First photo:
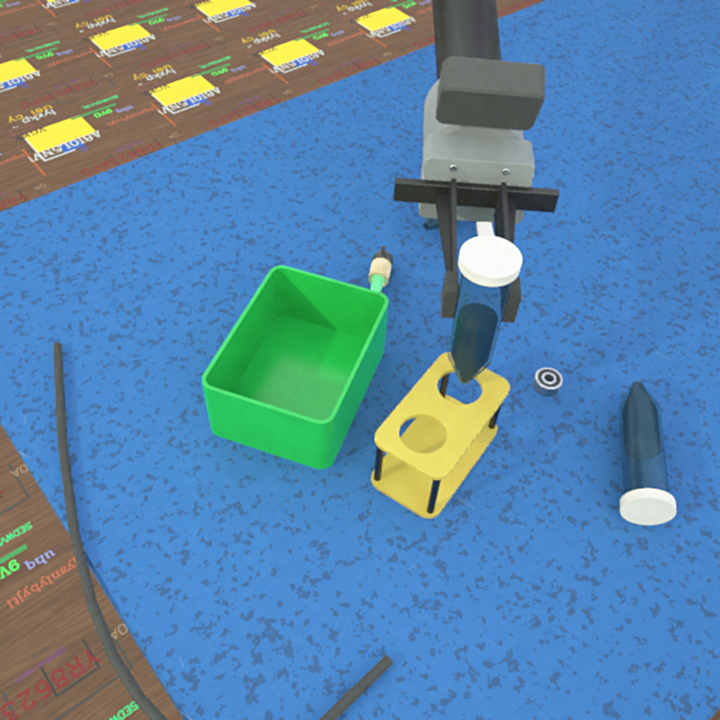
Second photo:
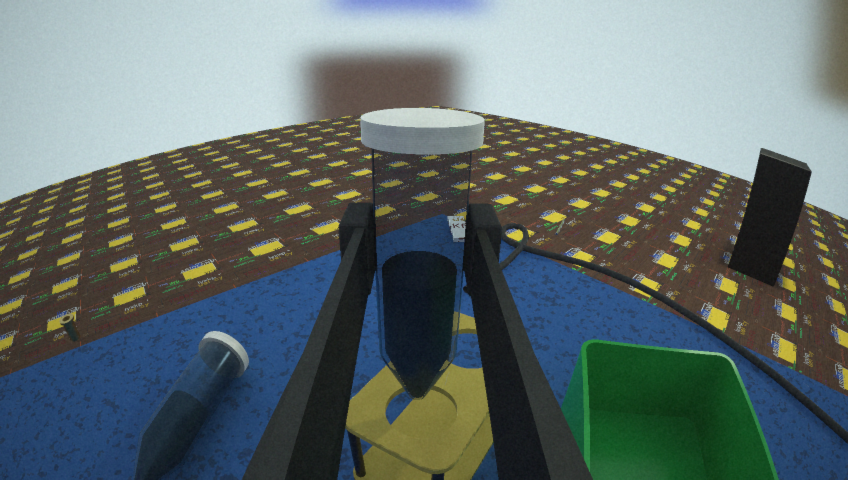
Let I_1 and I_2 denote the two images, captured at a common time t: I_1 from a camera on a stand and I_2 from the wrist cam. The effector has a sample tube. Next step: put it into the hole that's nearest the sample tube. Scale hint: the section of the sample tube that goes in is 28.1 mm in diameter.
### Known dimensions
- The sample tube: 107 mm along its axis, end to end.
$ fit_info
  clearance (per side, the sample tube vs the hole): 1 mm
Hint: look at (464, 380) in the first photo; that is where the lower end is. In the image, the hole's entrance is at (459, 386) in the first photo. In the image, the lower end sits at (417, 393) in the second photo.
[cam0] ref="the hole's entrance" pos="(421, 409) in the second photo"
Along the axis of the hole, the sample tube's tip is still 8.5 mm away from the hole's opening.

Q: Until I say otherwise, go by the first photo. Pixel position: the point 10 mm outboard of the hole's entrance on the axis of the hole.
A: (462, 377)
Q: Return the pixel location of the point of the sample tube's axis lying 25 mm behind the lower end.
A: (469, 355)
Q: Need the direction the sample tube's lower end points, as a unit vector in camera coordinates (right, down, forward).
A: [-0.03, 0.64, 0.76]
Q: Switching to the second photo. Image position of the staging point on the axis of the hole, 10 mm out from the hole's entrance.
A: (421, 393)
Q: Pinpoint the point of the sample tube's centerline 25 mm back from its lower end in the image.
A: (418, 348)
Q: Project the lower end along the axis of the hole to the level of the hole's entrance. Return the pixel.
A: (417, 407)
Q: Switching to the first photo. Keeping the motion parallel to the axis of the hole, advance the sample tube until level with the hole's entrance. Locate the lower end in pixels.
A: (462, 388)
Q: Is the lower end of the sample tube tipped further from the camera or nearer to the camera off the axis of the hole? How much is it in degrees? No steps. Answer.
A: 0°
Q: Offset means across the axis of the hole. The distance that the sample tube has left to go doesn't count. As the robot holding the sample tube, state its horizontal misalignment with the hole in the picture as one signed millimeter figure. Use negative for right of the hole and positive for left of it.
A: -2.0 mm
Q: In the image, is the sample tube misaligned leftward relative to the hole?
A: No
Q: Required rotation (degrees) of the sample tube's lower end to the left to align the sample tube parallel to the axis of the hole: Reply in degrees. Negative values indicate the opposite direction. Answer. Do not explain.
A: 0
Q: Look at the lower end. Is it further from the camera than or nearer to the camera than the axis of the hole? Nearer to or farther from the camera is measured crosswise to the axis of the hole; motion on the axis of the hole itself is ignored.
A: nearer
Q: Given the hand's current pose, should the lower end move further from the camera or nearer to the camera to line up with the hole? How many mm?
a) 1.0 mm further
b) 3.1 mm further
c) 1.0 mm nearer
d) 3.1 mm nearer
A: a
